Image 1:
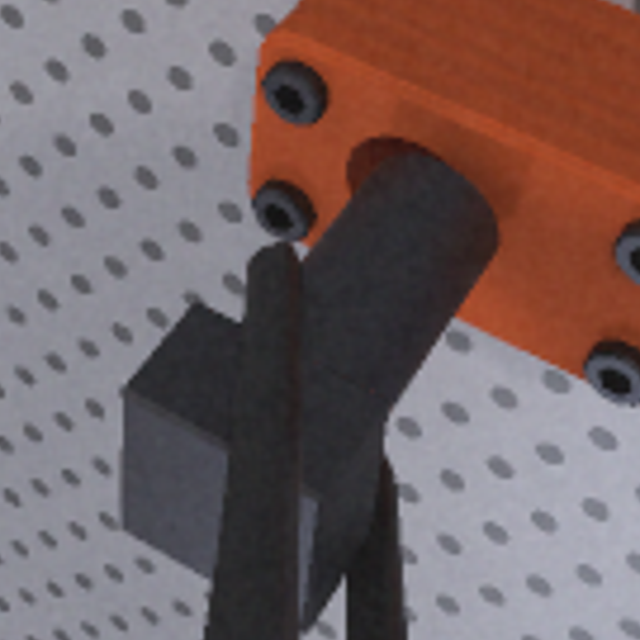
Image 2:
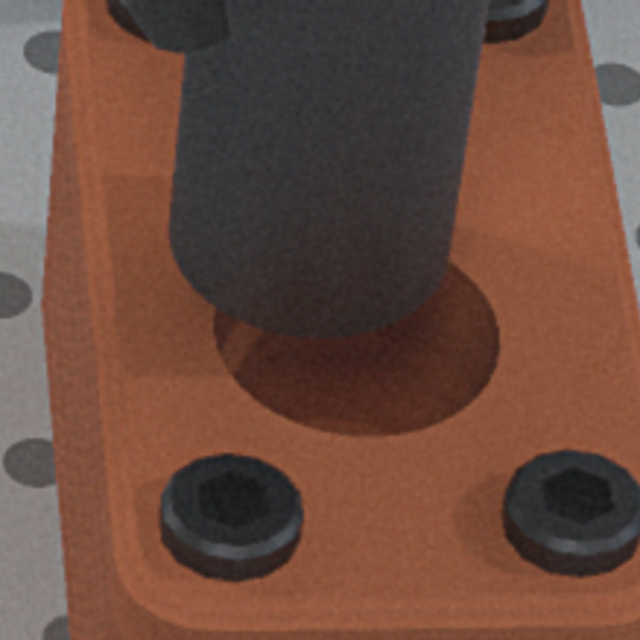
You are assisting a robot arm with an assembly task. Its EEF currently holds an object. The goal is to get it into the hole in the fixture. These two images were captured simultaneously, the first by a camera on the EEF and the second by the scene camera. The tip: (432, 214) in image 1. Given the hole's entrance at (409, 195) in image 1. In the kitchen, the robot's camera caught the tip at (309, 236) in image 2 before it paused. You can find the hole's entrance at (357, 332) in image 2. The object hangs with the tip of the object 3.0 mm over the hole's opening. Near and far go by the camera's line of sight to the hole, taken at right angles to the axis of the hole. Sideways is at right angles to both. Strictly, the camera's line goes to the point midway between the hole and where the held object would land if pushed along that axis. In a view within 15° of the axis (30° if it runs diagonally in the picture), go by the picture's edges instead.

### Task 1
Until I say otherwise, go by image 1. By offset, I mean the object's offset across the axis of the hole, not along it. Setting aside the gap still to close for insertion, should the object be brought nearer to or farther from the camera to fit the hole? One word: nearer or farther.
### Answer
farther
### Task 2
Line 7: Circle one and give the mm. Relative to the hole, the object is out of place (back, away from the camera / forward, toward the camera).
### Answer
Forward, toward the camera, 3.3 mm
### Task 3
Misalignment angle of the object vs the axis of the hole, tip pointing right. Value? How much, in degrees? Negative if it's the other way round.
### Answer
0.0
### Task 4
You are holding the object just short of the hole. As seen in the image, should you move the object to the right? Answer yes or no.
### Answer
No
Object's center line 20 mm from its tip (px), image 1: (329, 357)
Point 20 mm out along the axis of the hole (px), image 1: (307, 333)
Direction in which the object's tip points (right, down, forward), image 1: [0.49, -0.48, 0.73]
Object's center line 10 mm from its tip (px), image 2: (328, 86)
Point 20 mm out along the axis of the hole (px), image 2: (399, 28)
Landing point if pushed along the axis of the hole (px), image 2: (303, 279)
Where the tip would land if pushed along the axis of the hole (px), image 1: (446, 195)
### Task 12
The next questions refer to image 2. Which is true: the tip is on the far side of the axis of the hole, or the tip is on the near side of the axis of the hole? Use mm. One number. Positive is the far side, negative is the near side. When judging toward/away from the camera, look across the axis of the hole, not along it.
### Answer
3.2
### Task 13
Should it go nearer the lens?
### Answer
Yes
